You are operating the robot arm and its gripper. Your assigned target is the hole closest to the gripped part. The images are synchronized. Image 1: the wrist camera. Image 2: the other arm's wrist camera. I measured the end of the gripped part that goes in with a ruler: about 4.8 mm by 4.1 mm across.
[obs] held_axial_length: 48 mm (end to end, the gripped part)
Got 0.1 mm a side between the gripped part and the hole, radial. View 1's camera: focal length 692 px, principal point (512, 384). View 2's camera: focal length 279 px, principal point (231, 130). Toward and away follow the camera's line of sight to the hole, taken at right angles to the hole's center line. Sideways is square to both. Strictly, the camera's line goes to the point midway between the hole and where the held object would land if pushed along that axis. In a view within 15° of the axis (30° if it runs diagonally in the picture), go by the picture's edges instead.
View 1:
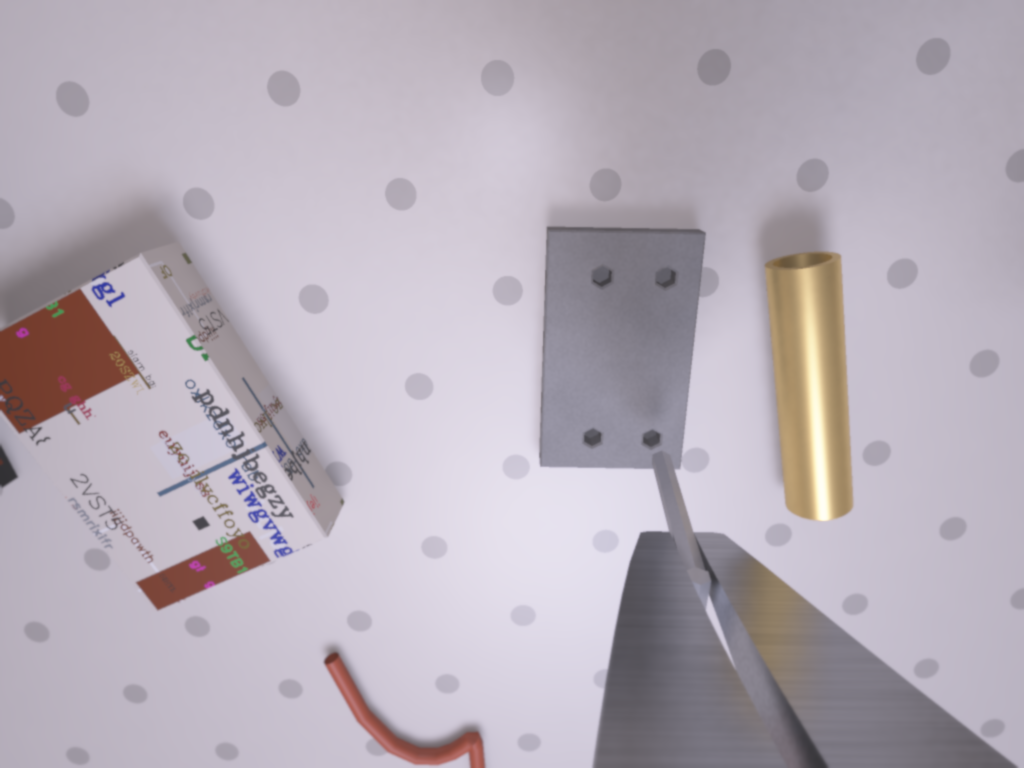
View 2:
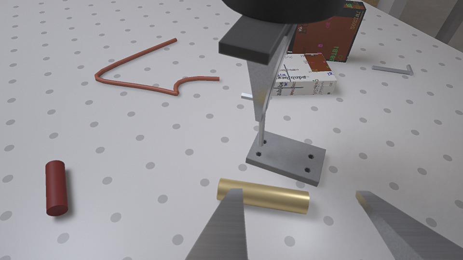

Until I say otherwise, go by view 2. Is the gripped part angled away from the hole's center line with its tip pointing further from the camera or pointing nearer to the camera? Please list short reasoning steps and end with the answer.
If it were straight, the gripped part would be seen about 41° from end-on
It's seen about 45° from end-on
Its rear end leans 45 - 41 = 4° further from the camera, so its tip points nearer to the camera
=> nearer
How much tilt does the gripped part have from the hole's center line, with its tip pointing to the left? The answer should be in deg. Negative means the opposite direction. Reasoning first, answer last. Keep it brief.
Tip at (260, 145)
20 mm back along its center line: (261, 126)
If it were straight, that would be at (263, 127)
The difference has a component of 2.1 px to the left
At about 1.32 px/mm, that's 2.1 / 1.32 = 1.6 mm
Its rear end leans asin(1.6 / 20) = 5° that way, so its tip points to the right
=> -5
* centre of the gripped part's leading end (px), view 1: (660, 458)
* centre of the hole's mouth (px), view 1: (652, 439)
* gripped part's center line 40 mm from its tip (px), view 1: (691, 567)
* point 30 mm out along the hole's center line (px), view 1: (678, 496)
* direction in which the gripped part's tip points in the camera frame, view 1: [0.05, -0.41, 0.91]
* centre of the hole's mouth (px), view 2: (259, 153)
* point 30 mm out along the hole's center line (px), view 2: (263, 129)
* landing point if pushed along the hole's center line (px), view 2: (259, 153)
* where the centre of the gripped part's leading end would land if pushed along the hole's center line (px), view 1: (651, 439)
